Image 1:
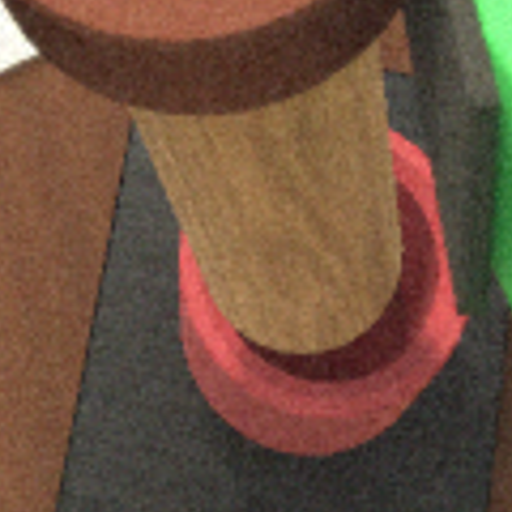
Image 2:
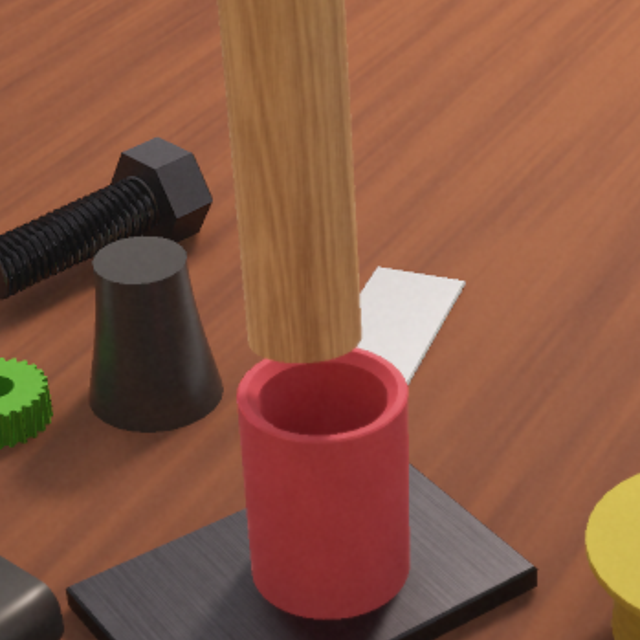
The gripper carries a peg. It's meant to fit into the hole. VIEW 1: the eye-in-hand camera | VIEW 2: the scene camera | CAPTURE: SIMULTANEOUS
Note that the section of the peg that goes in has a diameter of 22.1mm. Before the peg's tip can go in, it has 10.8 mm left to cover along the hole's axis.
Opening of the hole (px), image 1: (327, 260)
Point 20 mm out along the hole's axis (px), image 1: (338, 228)

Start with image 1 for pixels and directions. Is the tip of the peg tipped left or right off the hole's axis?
Right

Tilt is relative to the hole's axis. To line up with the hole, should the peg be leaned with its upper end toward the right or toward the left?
Its upper end should be leaned toward the right.
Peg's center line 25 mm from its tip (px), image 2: (296, 215)
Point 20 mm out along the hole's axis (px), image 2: (318, 303)

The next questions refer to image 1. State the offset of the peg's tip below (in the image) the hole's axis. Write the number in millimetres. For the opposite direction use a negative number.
0.5
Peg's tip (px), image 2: (305, 338)
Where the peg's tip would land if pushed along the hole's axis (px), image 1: (296, 265)
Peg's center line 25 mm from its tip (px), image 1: (282, 181)
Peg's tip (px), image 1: (300, 248)
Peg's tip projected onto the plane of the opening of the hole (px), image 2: (307, 384)

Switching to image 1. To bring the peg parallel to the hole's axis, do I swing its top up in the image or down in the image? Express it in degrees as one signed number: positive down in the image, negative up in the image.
5
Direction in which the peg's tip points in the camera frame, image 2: [0.03, 0.86, 0.51]
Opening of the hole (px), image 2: (322, 390)
